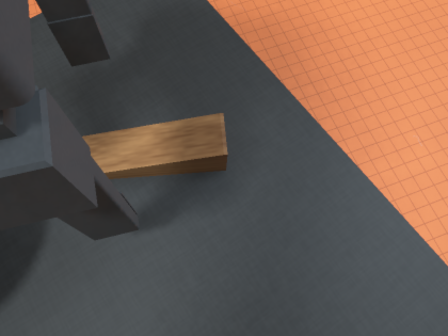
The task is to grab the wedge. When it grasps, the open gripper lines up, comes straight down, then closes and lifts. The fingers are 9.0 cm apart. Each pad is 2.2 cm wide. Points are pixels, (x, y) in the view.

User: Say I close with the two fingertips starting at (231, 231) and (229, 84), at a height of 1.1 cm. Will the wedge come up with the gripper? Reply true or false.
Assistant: true
